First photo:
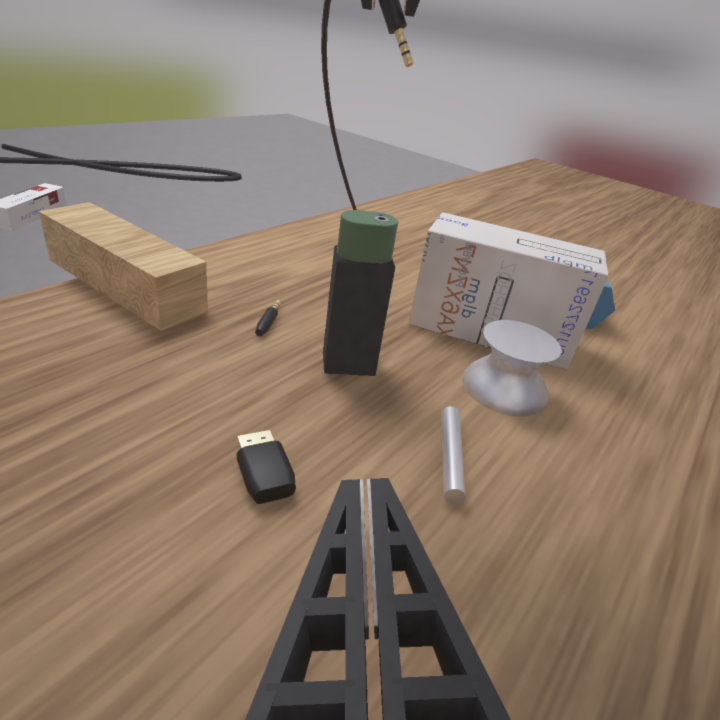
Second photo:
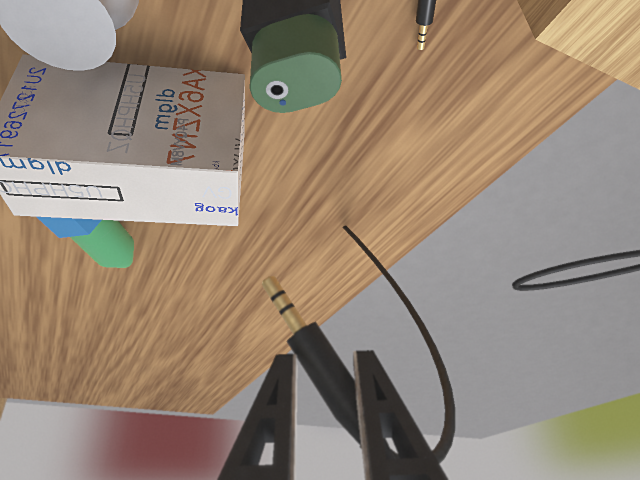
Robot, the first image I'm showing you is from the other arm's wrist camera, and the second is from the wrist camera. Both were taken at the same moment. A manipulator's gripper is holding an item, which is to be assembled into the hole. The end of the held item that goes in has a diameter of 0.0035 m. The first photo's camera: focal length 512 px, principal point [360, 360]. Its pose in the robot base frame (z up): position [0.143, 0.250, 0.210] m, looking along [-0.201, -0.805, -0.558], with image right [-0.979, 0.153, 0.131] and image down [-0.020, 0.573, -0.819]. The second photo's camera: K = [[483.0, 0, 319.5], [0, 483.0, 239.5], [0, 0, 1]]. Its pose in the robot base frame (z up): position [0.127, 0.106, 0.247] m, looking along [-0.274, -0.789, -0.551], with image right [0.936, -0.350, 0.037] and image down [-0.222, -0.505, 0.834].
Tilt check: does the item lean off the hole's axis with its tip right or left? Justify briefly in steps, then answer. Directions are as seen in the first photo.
Tip at [409, 65]
20 mm back along its center line: [392, 12]
If it were straight, that would be at [419, 5]
The difference has a component of 25.8 px left
At about 2.6 px/mm, that's 25.8 / 2.6 = 9.9 mm
Its tail end leans asin(9.9 / 20) = 30° that way, so its tip points right
Answer: Right
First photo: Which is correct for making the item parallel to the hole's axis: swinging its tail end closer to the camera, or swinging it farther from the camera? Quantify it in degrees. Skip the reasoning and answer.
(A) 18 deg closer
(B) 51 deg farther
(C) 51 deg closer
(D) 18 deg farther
A
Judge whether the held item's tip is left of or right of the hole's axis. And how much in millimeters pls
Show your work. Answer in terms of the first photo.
Tip at [409, 65], hole at [381, 218]
Gap along the axis ≈ 63.0 mm
Pushed straight in, it lands at [384, 219]
Its miss has a component of 3.2 px right
Scale that way ≈ 2.13 px/mm
Offset = 3.2 / 2.13 = 1.5 mm
Answer: Right, 1.5 mm
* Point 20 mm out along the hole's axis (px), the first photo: [388, 175]
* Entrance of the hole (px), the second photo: [277, 90]
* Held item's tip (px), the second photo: [267, 278]
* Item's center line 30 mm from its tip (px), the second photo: [343, 397]
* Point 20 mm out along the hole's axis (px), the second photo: [276, 138]
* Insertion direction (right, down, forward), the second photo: [-0.04, -0.83, 0.55]
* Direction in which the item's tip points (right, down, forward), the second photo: [-0.55, -0.79, 0.26]
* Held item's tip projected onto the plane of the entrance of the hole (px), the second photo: [272, 90]
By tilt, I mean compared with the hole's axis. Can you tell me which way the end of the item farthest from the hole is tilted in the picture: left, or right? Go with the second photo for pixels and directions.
Right
